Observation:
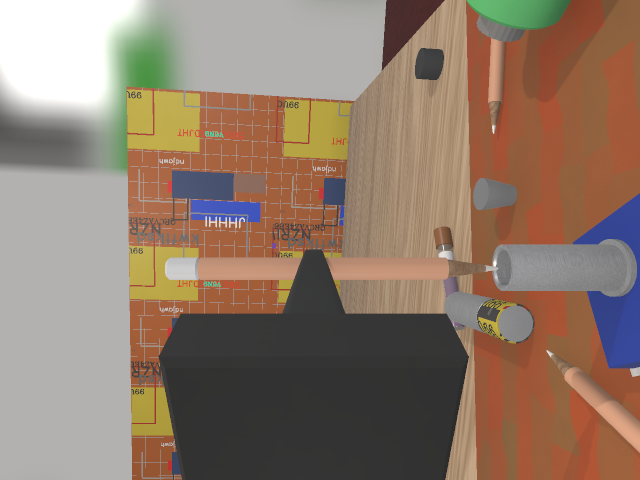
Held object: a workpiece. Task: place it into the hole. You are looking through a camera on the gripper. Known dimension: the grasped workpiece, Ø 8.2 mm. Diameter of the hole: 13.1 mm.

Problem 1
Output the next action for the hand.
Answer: It's lined up and straight, so slide it straight in.

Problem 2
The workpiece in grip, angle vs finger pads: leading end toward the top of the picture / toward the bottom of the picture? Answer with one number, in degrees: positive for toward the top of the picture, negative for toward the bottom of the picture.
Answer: 0

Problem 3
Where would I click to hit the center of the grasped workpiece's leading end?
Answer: [497, 268]

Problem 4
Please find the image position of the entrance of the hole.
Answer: [501, 267]

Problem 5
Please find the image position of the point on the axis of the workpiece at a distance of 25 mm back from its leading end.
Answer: [429, 268]

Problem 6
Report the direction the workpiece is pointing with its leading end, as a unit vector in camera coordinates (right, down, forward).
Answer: [1.00, 0.00, 0.00]

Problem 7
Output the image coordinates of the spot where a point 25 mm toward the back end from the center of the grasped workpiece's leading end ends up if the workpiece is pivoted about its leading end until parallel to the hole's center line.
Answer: [429, 268]

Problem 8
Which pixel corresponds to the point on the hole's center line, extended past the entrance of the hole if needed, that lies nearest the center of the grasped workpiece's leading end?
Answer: [497, 267]

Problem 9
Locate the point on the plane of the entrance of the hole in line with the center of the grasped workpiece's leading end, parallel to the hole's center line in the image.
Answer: [501, 268]

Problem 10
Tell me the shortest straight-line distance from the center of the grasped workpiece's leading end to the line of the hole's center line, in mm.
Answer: 0
